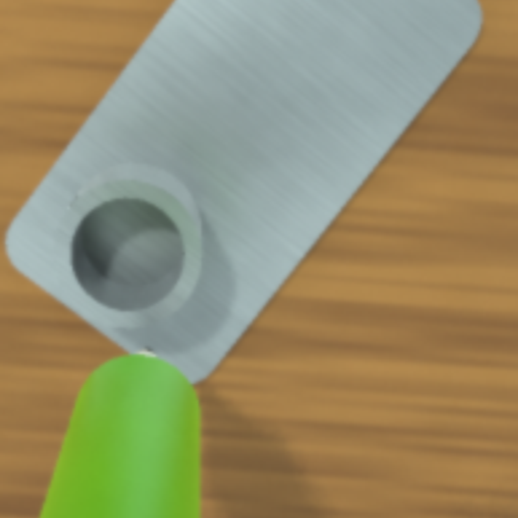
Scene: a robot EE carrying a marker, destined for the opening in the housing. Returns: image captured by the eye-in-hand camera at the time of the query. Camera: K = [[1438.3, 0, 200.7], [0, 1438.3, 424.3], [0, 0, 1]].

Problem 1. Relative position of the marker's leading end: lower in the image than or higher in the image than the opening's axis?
Lower
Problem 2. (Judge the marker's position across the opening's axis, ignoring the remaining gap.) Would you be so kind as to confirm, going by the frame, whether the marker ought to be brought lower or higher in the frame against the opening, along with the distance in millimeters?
Higher, 14.6 mm
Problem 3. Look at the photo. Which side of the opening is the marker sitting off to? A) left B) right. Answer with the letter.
B
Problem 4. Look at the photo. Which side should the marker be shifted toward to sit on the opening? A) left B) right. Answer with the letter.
A
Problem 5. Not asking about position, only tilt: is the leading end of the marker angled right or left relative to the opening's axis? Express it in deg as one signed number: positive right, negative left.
0.0
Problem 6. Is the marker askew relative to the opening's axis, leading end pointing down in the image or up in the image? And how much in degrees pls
0.0°
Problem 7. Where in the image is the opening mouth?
[127, 255]
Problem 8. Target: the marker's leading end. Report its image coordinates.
[147, 352]
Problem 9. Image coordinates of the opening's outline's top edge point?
[126, 197]
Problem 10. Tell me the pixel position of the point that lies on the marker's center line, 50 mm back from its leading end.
[134, 439]
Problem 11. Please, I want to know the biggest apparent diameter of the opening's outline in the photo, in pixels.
114 px
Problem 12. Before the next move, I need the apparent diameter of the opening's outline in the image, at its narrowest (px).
112 px
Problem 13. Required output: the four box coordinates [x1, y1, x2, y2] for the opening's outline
[70, 197, 184, 311]
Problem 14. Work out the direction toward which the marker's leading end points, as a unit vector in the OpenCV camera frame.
[0.00, -0.28, 0.96]
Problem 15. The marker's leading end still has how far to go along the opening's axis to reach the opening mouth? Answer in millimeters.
Can't tell exactly when looking along the axis: roughly 3 to 28 mm. A look from the side would help.
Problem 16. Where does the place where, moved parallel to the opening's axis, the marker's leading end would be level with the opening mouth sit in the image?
[149, 339]
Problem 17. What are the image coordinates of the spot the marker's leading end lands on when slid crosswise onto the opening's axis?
[124, 265]
